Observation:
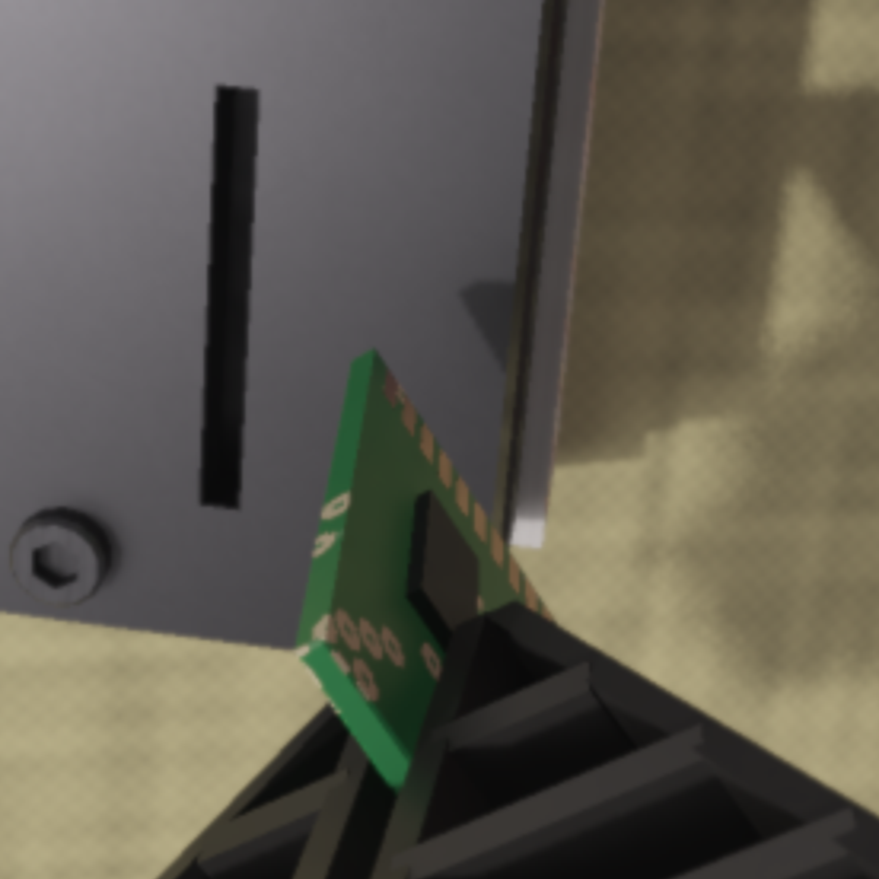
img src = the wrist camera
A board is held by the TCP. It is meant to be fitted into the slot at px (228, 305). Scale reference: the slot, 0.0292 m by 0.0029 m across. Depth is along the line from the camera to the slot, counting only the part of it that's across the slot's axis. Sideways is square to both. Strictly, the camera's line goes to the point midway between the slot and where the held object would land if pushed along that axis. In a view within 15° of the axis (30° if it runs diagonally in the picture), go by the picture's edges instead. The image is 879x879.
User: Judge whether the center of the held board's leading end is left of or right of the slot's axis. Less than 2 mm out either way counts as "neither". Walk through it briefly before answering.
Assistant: Leading end at (485, 536), slot at (228, 305)
Gap along the axis ≈ 10.1 mm
Pushed straight in, it lands at (502, 464)
Its miss has a component of 313.7 px right
Scale that way ≈ 15.43 px/mm
Offset = 313.7 / 15.43 = 20.3 mm
Answer: Right
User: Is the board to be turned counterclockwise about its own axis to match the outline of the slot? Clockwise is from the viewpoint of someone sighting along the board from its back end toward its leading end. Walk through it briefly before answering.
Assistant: Across its leading end, its midline runs from (474, 542) to (497, 530)
Matched to the slot, that would run from (472, 534) to (499, 537)
So it's rolled about 36° counterclockwise
Answer: No
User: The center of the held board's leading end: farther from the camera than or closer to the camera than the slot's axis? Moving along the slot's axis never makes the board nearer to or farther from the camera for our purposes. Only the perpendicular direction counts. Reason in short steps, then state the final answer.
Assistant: Leading end at (485, 536), slot at (228, 305)
Gap along the axis ≈ 10.1 mm
Pushed straight in, it lands at (502, 464)
Its miss has a component of 43.3 px farther from the camera
Scale that way ≈ 14.01 px/mm
Offset = 43.3 / 14.01 = 3.1 mm
Answer: Farther
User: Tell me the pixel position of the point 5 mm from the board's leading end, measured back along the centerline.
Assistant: (484, 577)
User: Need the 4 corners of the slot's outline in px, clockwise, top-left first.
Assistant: (214, 83), (260, 89), (240, 510), (198, 505)
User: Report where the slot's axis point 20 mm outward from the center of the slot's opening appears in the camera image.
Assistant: (146, 434)
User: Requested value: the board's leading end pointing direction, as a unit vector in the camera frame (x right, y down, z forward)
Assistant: [0.02, -0.35, 0.93]
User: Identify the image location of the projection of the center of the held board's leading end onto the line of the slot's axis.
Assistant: (189, 365)
